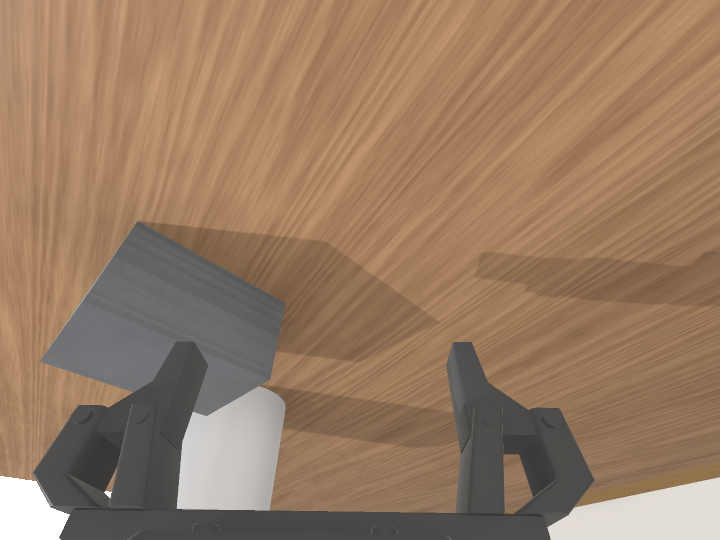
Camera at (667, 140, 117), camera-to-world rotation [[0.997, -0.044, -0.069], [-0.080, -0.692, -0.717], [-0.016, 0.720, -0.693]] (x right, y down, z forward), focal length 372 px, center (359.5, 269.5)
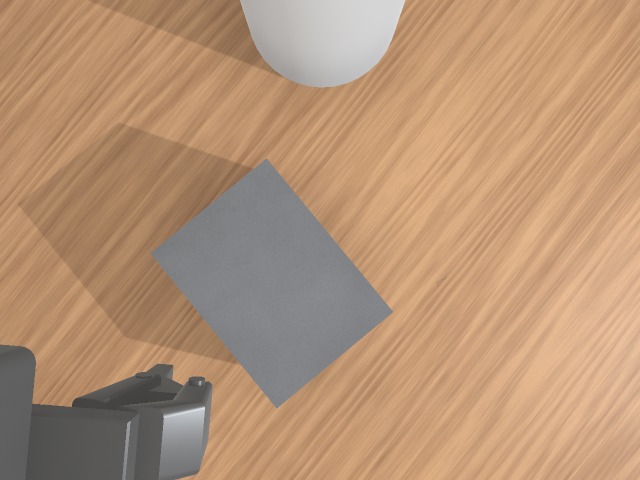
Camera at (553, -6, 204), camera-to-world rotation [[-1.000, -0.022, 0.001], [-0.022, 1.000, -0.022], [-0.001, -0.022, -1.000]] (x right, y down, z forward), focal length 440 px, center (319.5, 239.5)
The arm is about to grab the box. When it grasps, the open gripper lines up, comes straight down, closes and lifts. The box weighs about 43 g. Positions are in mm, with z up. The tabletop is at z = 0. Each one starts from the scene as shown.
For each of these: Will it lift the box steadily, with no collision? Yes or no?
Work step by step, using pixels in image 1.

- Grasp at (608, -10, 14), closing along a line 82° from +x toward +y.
Open fingertips: (276, 373) and (257, 281)
Their height above the table: 14 mm
Way in: clear.
The fingers overlap it by 28 mm from their tips.
They meet a corner or a slope.
That's too steep for friction to hold.
Answer: No

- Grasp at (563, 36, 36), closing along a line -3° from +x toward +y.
Open fingertips: (4, 318) and (210, 318)
Their height above the table: 36 mm
Way in: clear.
The fingers overlap it by 6 mm from their tips.
They meet a corner or a slope.
That's too steep for friction to hold.
Answer: No
